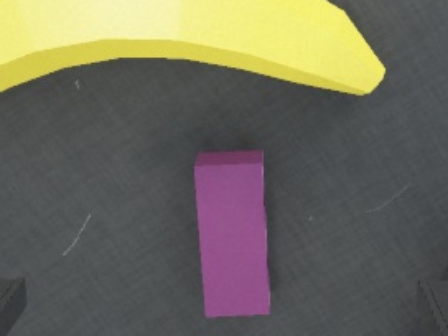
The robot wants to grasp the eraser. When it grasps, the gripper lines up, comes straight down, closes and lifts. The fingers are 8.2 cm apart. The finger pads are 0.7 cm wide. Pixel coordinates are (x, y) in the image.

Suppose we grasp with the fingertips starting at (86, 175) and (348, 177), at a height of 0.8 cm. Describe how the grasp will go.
It's held firmly, and lifts cleanly.
